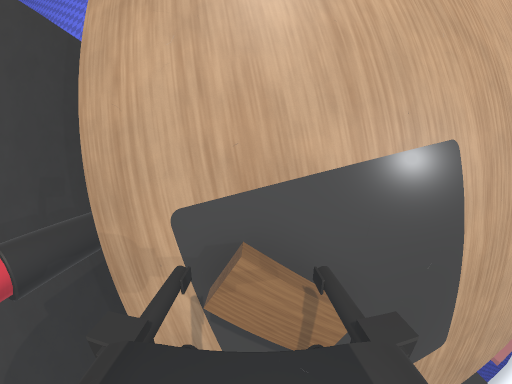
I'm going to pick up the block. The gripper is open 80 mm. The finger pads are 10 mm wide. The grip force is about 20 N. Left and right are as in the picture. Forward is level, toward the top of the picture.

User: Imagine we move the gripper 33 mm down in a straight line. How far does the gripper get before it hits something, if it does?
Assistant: All the way
